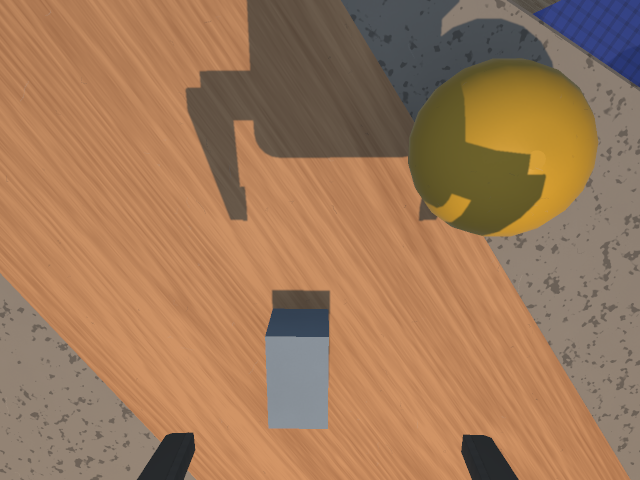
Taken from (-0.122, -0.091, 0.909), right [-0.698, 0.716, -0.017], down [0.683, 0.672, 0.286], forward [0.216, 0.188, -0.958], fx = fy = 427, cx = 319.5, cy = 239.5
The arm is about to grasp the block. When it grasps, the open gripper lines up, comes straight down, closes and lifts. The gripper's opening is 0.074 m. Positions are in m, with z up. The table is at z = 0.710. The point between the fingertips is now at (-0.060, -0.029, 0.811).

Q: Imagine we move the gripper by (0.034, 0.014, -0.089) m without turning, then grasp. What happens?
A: It's held firmly, and lifts cleanly.
